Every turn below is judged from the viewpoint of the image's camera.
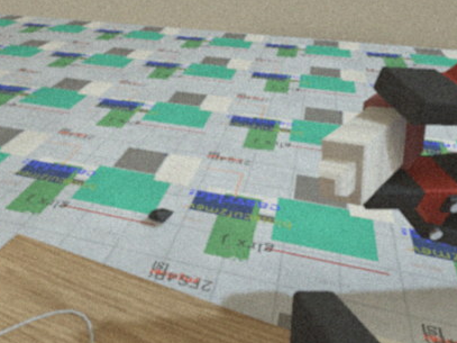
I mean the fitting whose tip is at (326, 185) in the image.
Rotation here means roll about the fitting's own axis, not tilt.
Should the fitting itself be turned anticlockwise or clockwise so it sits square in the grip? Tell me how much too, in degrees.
Clockwise, 20 degrees
